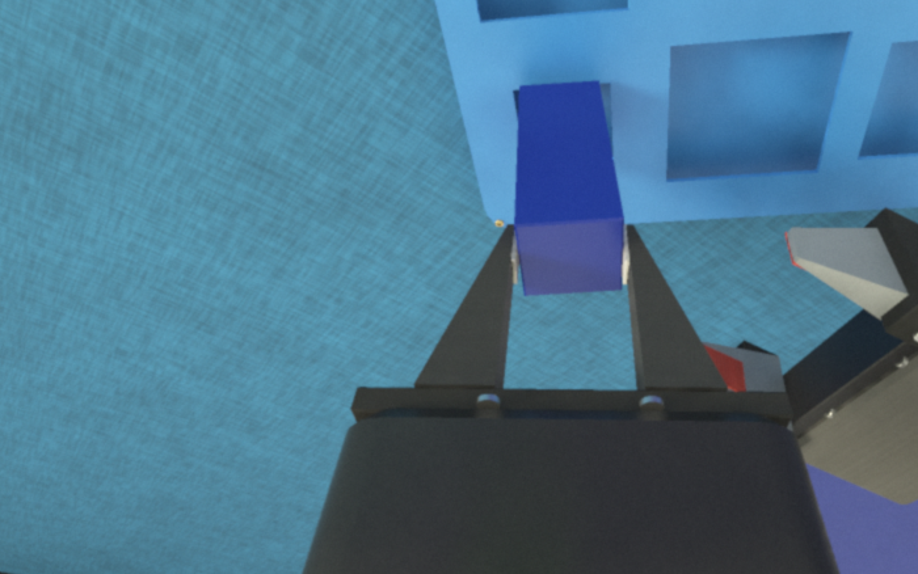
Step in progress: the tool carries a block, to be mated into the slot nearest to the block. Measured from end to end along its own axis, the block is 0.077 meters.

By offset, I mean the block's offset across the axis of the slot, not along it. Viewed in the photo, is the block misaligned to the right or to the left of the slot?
Left

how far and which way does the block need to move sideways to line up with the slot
1.8 mm right

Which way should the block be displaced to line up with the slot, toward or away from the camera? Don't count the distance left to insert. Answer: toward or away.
away

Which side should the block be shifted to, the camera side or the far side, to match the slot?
The far side, 7.7 mm.

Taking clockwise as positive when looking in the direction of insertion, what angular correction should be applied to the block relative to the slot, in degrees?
-2°

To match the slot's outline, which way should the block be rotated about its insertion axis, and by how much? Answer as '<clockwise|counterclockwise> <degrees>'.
counterclockwise 2

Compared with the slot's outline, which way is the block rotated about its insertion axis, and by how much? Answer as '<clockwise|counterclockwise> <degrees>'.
clockwise 2

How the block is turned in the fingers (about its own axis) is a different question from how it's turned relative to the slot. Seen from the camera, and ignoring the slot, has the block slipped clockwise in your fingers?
No

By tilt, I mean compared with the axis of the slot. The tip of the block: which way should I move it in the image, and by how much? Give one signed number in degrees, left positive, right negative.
-3°

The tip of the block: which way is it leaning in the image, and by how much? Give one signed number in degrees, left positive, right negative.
3°
